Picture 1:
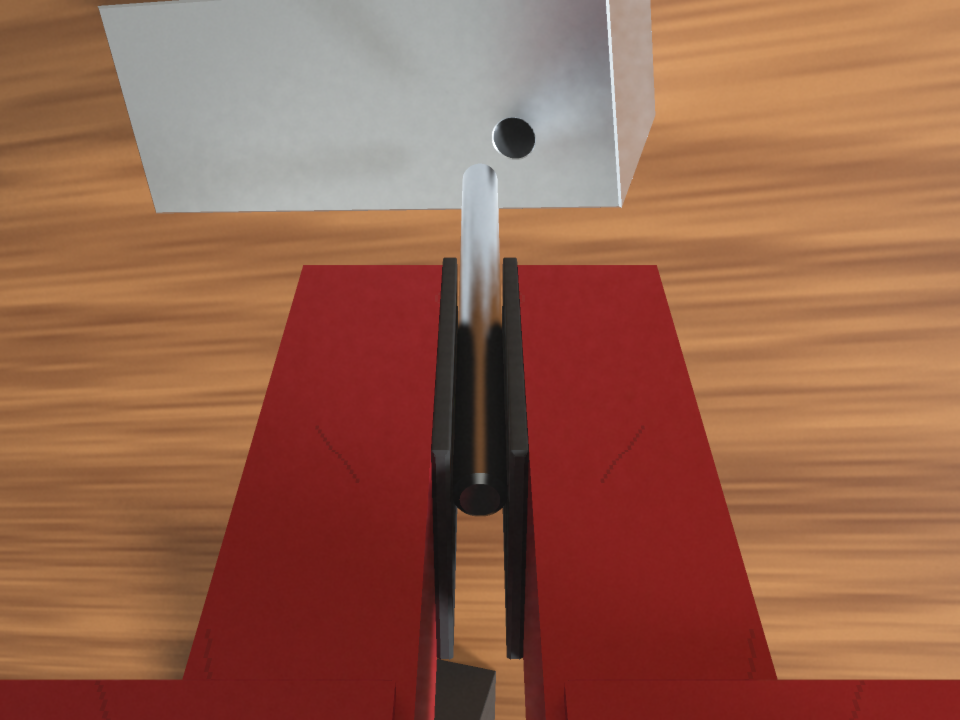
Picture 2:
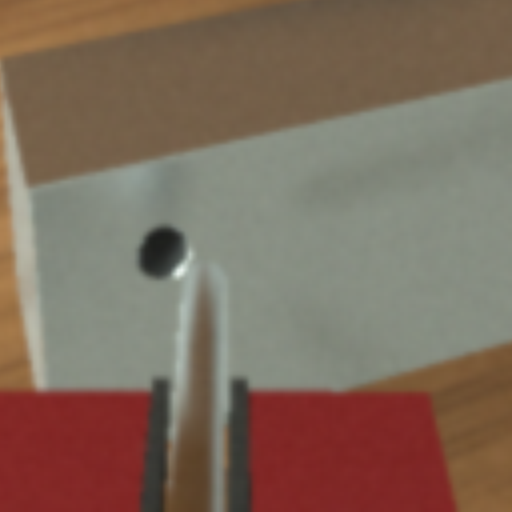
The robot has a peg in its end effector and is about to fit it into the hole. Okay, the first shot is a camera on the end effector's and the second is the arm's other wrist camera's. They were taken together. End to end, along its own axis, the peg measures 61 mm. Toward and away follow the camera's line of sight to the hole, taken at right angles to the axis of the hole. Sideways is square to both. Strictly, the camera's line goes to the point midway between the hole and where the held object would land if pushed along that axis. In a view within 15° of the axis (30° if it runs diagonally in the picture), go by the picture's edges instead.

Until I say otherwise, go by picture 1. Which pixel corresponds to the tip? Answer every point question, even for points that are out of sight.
(479, 178)

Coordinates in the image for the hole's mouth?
(513, 138)

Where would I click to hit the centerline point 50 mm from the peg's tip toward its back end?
(479, 413)

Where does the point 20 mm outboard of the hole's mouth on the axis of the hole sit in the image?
(473, 200)

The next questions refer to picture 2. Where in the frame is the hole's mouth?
(163, 253)

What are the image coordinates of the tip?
(204, 279)

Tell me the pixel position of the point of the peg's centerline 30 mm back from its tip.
(196, 497)

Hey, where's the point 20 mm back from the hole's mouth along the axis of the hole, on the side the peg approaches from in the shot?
(208, 368)

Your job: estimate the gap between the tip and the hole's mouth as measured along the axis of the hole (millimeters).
9.1 mm

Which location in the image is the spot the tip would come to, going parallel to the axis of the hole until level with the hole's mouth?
(184, 232)

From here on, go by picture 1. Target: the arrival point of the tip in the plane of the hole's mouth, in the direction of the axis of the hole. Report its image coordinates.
(497, 151)

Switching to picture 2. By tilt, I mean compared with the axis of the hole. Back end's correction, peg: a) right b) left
a

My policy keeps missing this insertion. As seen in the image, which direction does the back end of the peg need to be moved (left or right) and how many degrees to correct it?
Right, 13.0 degrees

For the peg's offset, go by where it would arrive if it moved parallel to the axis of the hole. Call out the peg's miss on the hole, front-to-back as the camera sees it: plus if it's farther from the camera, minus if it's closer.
-0.9 mm

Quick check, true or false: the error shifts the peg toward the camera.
True

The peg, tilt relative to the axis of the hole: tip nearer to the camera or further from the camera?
further

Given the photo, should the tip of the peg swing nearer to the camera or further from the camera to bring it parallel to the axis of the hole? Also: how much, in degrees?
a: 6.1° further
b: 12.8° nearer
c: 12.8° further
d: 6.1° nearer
d
